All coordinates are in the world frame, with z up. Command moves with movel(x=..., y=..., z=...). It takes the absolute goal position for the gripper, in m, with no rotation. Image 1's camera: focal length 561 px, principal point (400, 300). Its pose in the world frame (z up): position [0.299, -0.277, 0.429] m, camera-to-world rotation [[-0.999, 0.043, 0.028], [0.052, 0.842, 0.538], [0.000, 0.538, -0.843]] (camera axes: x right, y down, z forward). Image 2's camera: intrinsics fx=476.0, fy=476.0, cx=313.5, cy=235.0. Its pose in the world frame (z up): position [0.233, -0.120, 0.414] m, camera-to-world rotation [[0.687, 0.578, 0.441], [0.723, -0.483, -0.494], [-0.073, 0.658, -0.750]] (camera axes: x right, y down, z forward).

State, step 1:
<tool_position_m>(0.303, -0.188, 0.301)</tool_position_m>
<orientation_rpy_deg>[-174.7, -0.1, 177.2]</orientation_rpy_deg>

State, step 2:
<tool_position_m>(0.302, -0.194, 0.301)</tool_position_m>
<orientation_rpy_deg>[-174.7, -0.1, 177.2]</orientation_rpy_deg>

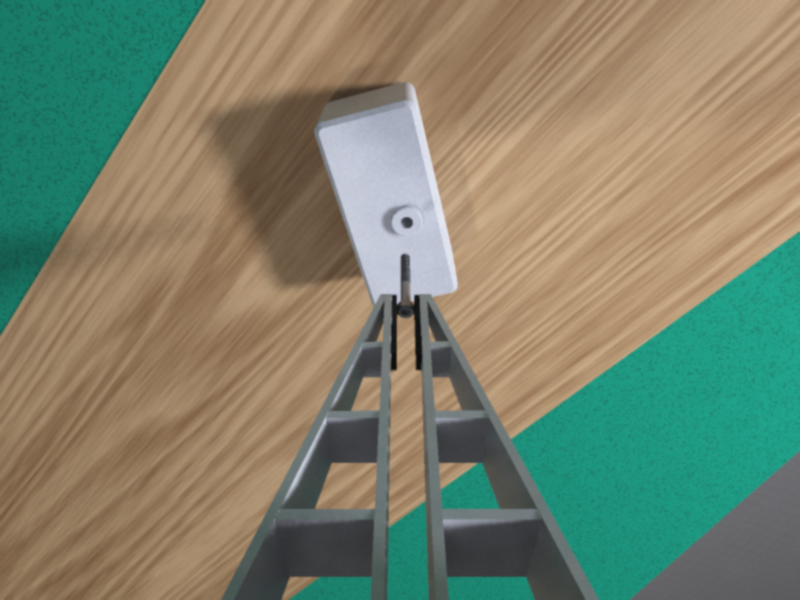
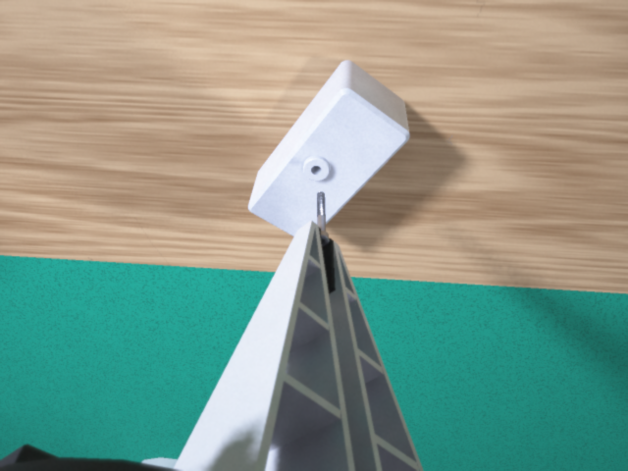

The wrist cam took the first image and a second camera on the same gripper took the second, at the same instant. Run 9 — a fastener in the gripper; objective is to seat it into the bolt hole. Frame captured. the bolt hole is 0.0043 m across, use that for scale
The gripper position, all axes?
(0.302, -0.194, 0.301)
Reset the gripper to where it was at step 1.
movel(x=0.303, y=-0.188, z=0.301)
